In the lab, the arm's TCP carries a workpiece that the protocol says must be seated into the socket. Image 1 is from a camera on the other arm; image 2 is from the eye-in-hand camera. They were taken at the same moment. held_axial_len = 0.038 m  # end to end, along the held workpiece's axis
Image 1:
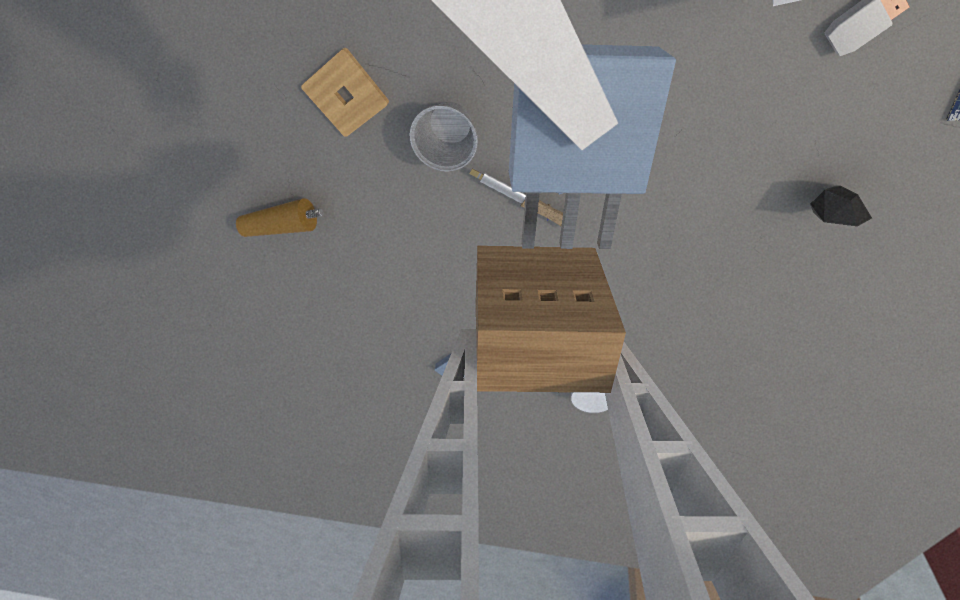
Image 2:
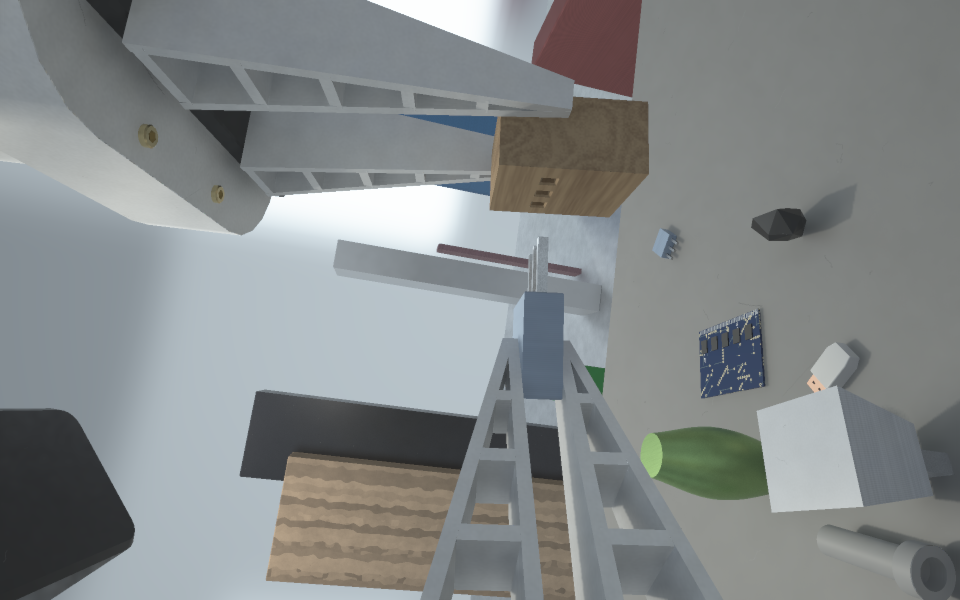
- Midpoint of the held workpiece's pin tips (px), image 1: (565, 245)
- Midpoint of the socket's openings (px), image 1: (548, 295)
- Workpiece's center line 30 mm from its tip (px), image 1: (587, 97)
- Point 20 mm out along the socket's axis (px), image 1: (558, 215)
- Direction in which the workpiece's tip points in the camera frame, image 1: [-0.03, 0.80, 0.59]
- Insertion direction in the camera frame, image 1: [-0.03, 0.80, 0.59]
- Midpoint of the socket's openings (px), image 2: (543, 194)
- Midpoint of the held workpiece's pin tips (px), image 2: (537, 247)
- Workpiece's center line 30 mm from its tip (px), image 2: (534, 366)
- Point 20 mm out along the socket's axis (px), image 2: (541, 271)
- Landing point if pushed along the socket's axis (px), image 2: (539, 197)
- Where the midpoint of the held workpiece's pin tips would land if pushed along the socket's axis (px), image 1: (558, 297)

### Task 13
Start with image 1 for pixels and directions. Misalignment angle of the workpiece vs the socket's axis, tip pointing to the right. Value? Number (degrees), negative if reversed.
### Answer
0.0

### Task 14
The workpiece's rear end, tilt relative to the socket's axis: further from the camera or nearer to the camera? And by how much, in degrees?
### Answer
0.0 deg
